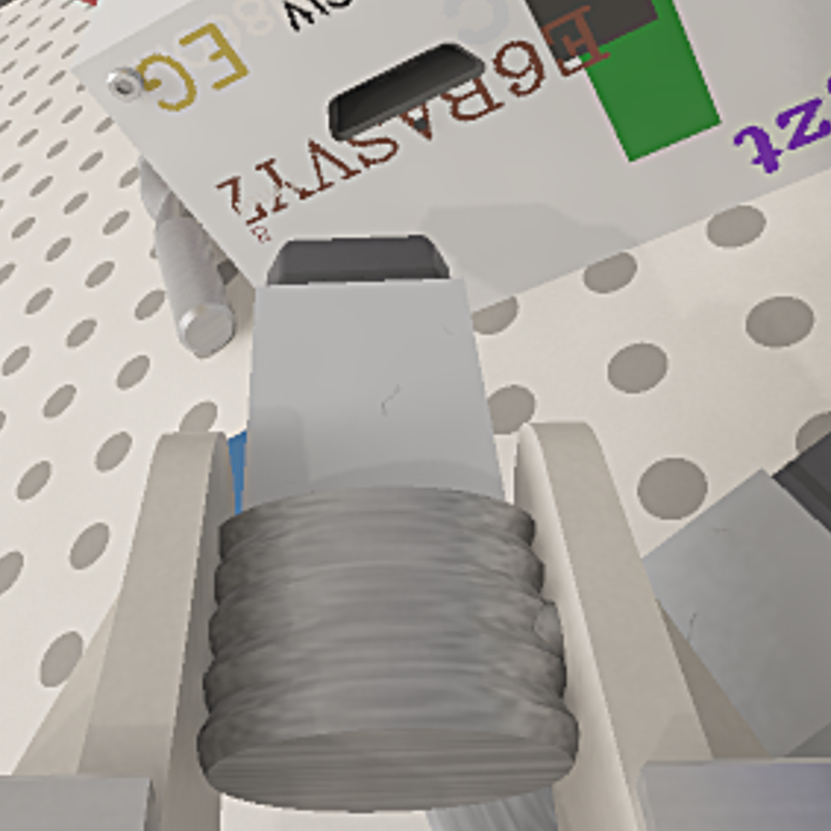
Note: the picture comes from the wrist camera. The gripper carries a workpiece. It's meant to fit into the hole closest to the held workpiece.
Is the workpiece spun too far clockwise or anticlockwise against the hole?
clockwise

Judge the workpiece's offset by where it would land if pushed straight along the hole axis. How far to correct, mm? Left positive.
-7.3 mm

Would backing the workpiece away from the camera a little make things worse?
Yes

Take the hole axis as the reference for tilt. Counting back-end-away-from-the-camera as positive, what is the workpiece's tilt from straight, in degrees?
-2 degrees

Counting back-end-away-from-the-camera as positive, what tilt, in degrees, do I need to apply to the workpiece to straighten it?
2 degrees

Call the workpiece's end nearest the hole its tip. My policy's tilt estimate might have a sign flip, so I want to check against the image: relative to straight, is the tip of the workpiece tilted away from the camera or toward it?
The tip is tilted away from the camera.
